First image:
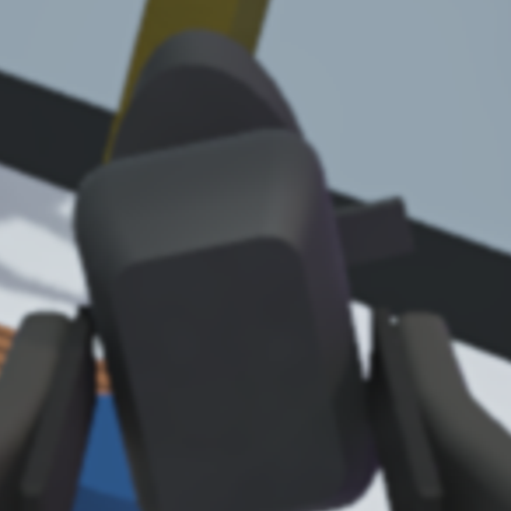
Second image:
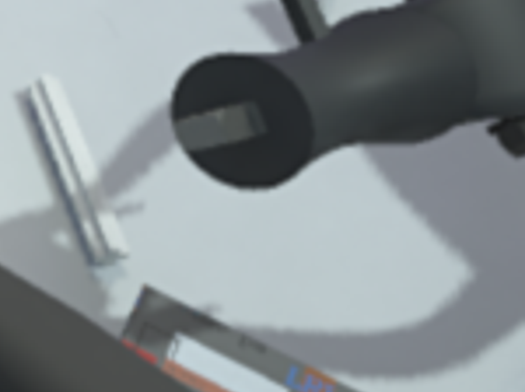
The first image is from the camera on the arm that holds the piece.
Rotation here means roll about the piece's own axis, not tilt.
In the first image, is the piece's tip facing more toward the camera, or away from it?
Away
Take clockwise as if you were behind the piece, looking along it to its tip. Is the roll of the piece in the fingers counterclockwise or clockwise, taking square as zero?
Counterclockwise
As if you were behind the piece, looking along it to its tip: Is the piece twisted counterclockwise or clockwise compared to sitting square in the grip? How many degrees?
12 deg counterclockwise
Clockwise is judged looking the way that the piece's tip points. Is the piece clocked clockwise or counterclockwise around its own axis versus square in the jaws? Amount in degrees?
12 deg counterclockwise
